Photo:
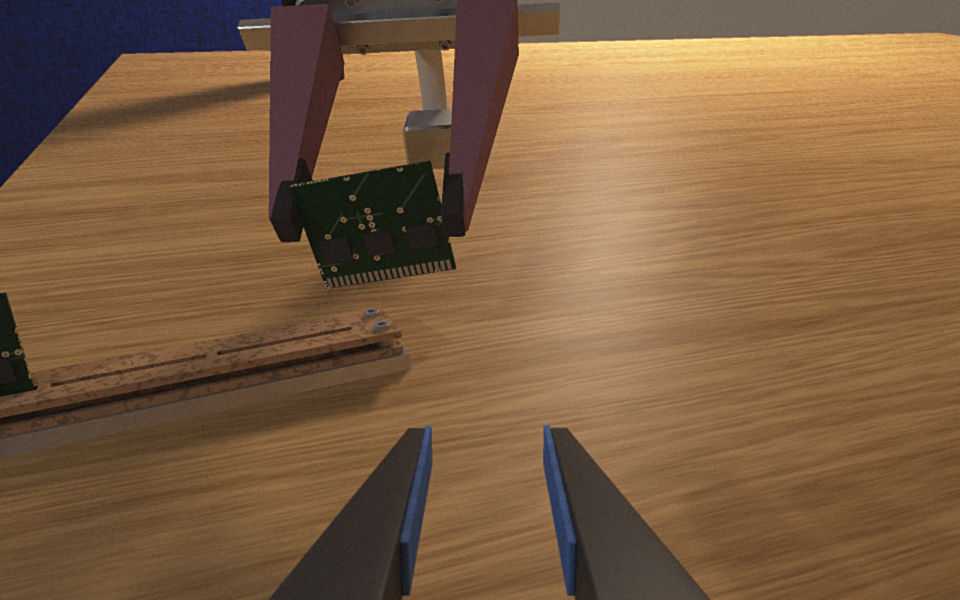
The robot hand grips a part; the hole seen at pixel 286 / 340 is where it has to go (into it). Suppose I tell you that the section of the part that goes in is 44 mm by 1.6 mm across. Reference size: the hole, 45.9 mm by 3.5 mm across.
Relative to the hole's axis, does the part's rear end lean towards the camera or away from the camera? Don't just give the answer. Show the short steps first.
If it were straight, the part would be seen about 73° from end-on
It's seen about 62° from end-on
Its rear end leans 73 - 62 = 11° towards the camera, so its leading end points away from the camera
Answer: Towards
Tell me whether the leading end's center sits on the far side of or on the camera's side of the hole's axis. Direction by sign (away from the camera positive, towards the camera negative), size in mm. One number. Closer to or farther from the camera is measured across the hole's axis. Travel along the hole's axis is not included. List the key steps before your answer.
Leading end at [390, 278], hole at [286, 340]
Gap along the axis ≈ 22.7 mm
Pushed straight in, it lands at [397, 342]
Its miss has a component of 16.4 px towards the camera
Scale that way ≈ 1.08 px/mm
Offset = 16.4 / 1.08 = 15.2 mm
Answer: -15.2
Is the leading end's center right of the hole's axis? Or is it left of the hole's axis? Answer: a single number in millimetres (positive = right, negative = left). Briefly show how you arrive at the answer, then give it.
Leading end at [390, 278], hole at [286, 340]
Gap along the axis ≈ 22.7 mm
Pushed straight in, it lands at [397, 342]
Its miss has a component of 109.1 px right
Scale that way ≈ 2.97 px/mm
Offset = 109.1 / 2.97 = 36.7 mm
Answer: 36.7
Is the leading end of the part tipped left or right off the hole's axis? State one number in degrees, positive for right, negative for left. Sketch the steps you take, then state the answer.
Leading end at [390, 278]
30 mm back along its center line: [365, 195]
If it were straight, that would be at [381, 187]
The difference has a component of 18.6 px left
At about 3.26 px/mm, that's 18.6 / 3.26 = 5.7 mm
Its rear end leans asin(5.7 / 30) = 11° that way, so its leading end points right
Answer: 11
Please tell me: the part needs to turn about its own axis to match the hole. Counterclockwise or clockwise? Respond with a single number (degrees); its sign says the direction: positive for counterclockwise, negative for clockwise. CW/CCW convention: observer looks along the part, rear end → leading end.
26
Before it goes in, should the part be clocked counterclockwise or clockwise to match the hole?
counterclockwise
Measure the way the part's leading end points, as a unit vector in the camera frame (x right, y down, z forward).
[0.19, 0.83, 0.53]
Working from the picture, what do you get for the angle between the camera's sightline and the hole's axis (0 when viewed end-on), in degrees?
69
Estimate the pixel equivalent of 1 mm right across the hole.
3.0
